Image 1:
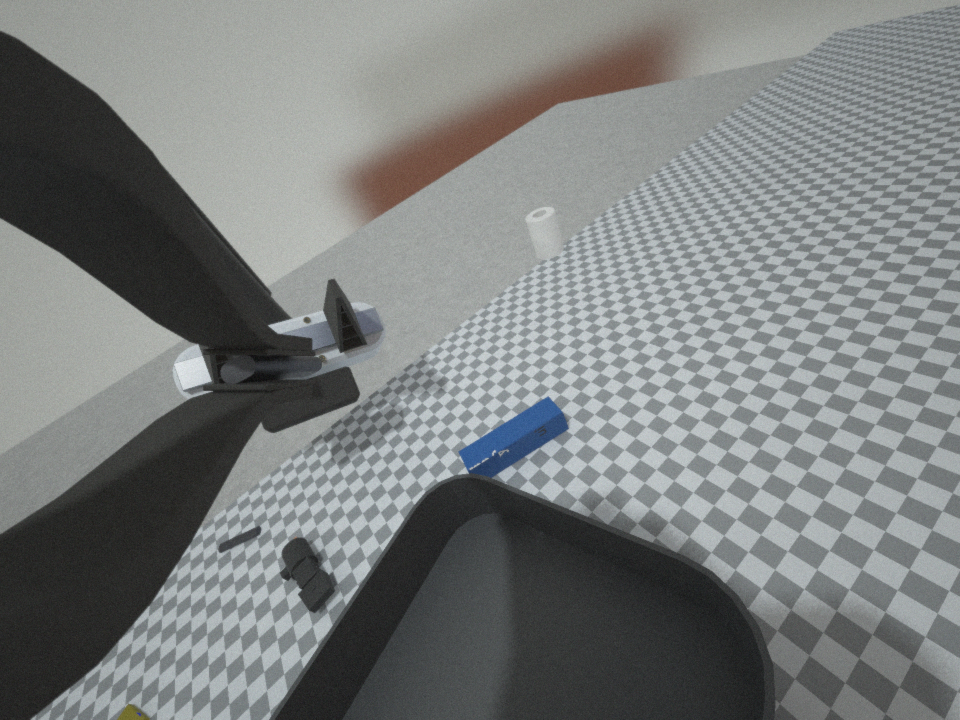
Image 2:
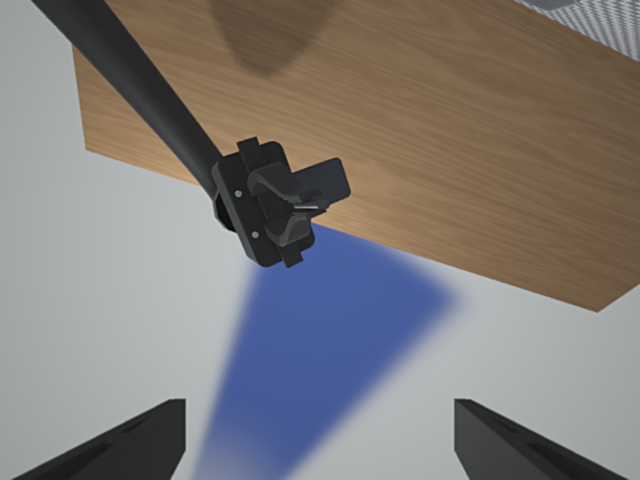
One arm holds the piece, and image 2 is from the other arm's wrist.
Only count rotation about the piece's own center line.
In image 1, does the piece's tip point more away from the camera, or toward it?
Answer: away
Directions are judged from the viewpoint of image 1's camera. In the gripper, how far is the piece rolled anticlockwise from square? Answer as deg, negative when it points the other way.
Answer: 27
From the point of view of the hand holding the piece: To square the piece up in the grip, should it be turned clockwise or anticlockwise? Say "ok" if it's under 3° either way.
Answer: clockwise
